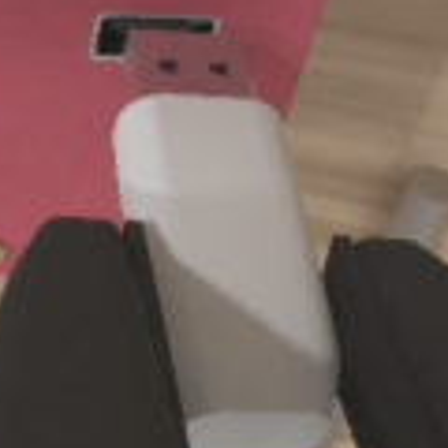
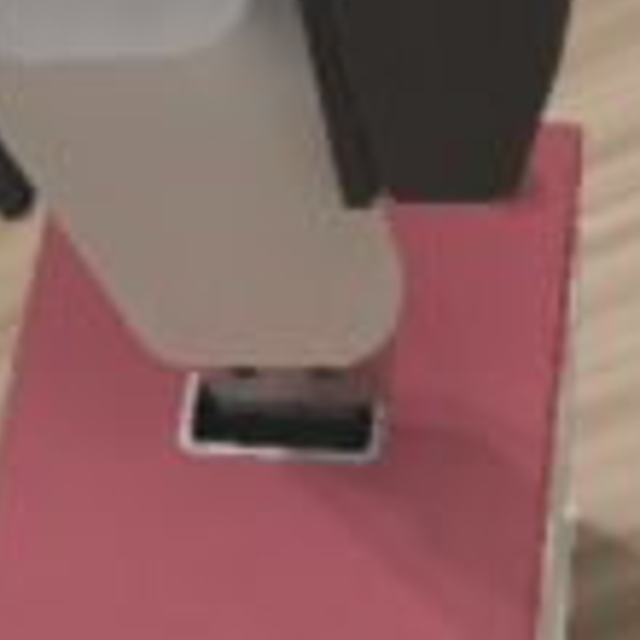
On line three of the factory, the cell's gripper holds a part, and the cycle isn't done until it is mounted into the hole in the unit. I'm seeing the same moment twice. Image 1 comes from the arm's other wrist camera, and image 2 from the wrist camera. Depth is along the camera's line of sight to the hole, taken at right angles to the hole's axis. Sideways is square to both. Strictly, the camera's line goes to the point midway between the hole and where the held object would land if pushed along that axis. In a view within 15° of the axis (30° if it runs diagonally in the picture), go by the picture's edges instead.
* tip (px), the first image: (181, 47)
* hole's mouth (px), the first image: (155, 38)
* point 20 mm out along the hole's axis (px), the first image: (196, 166)
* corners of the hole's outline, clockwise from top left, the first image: (101, 16), (216, 20), (206, 58), (93, 55)
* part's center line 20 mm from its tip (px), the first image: (209, 189)
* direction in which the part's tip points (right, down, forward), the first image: [-0.02, -0.72, 0.69]
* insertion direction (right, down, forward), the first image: [-0.09, -0.68, 0.73]
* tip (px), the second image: (306, 372)
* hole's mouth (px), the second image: (282, 413)
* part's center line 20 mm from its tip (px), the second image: (239, 242)
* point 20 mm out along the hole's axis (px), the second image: (240, 275)
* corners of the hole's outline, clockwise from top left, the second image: (198, 374), (379, 384), (370, 454), (186, 444)
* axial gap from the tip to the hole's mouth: 4 mm
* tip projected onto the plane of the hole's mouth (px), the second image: (312, 394)
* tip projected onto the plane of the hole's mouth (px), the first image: (174, 26)
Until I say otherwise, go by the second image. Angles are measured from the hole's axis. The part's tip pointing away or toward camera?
away
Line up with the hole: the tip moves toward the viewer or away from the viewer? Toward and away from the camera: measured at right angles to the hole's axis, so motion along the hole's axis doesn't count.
toward
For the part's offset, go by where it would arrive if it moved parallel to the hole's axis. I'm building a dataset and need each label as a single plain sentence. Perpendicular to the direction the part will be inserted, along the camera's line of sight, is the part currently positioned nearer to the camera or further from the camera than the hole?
It is positioned further from the camera.
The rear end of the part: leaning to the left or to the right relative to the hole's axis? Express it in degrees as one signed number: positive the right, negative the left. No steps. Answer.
-5
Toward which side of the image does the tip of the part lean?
Right
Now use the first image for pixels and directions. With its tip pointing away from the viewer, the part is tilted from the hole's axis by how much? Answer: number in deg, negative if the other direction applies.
-2
